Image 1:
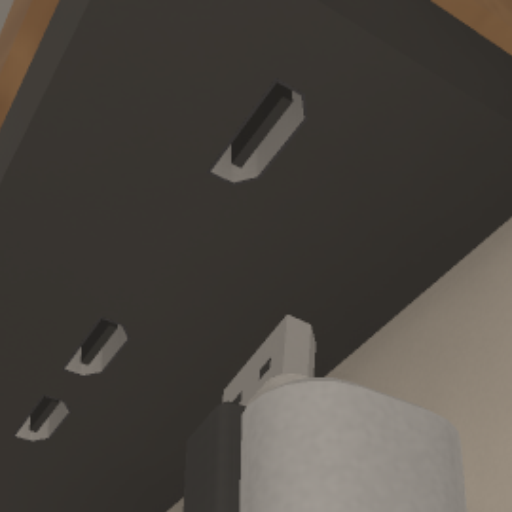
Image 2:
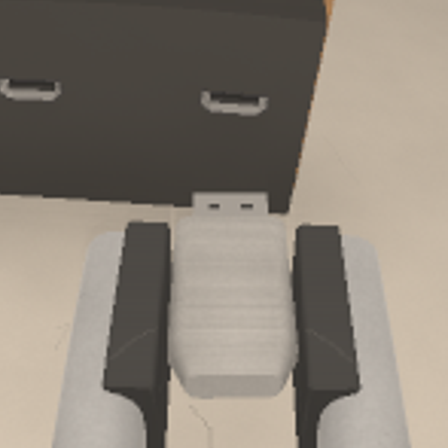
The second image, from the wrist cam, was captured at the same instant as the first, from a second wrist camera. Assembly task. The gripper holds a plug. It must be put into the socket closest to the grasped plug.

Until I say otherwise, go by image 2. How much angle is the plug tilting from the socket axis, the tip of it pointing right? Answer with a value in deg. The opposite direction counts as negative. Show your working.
Tip at x=230, y=201
30 mm back along its center line: x=231, y=314
If it were straight, that would be at x=227, y=327
The difference has a component of 4.2 px right
At about 6.08 px/mm, that's 4.2 / 6.08 = 0.7 mm
Its rear end leans asin(0.7 / 30) = 1° that way, so its tip points left
Answer: -1

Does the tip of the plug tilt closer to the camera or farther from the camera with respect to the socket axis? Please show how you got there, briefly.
If it were straight, the plug would be seen about 44° from end-on
It's seen about 38° from end-on
Its rear end leans 44 - 38 = 6° closer to the camera, so its tip points farther from the camera
Answer: Farther

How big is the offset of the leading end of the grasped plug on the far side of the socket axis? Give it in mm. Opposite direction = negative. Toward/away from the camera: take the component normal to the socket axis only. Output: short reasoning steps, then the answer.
Image 2: tip at x=230, y=201, socket at x=234, y=103
Image 1: tip at x=273, y=360, socket at x=261, y=139
Let g be the gap along the axis, d the offset away from image 2's camera, and s the offset to the right in image 2
s ≈ -0.1 mm
In image 2 it looks 18.9 mm out along the axis: 0.59 g + 0.81 d = 18.9
In image 1 it looks 0.7 mm across the axis (right is positive): 0.87 d + 0.49 s = 0.7
Solving: g = 30.9 mm, d = 0.9 mm
Answer: 0.9

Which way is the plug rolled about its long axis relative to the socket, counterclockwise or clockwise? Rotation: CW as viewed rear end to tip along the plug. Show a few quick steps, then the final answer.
Across its tip, its midline runs from x=194, y=201 to x=266, y=201
Matched to the socket, that would run from x=194, y=199 to x=265, y=203
So it's rolled about 4° counterclockwise
Answer: Counterclockwise

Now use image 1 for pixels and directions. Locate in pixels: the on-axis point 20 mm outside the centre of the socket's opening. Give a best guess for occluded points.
x=264, y=275

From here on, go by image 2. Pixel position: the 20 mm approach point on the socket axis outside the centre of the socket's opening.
x=231, y=161

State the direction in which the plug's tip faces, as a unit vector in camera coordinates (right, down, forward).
[-0.10, -0.65, 0.75]

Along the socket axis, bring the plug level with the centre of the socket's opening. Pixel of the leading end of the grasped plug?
x=233, y=106

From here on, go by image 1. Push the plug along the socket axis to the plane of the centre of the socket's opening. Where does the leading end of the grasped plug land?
x=267, y=142
